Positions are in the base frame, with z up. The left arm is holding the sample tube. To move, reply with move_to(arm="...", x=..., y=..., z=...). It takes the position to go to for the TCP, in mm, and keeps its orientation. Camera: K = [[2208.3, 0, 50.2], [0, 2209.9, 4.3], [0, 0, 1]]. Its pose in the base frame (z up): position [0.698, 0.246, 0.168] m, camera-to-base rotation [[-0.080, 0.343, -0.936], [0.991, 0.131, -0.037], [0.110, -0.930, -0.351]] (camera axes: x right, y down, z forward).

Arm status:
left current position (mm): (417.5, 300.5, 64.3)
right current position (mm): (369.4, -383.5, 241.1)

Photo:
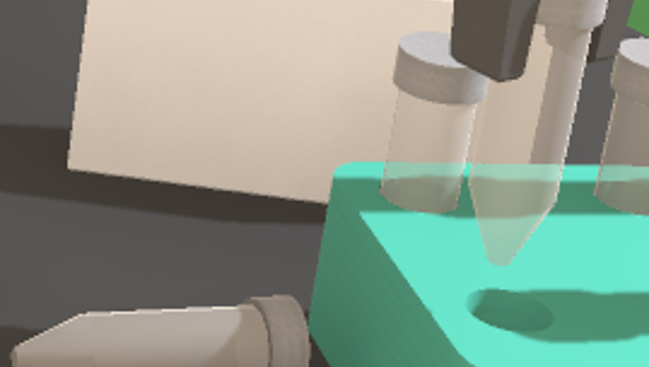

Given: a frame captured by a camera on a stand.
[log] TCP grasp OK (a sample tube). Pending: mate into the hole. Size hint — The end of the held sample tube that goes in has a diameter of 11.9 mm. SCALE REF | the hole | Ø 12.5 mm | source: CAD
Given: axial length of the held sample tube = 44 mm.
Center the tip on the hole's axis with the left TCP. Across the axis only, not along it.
move_to(arm="left", x=416.9, y=303.5, z=64.3)
